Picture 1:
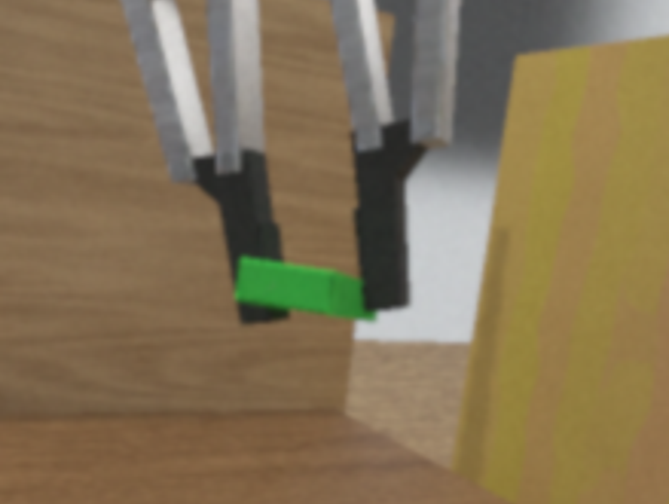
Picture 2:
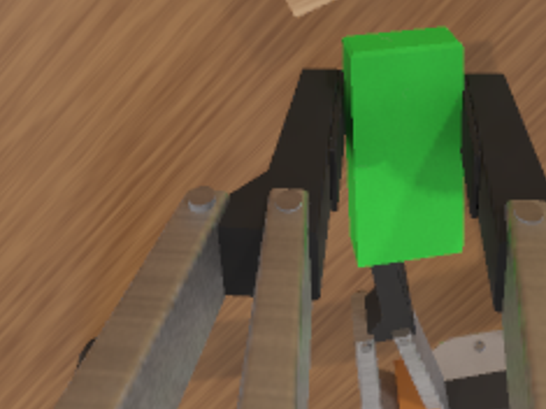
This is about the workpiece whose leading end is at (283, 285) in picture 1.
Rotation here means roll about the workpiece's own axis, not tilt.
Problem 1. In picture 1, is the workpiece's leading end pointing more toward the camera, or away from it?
toward

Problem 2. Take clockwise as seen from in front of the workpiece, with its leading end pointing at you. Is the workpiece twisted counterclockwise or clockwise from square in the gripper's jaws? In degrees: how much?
clockwise, 14°
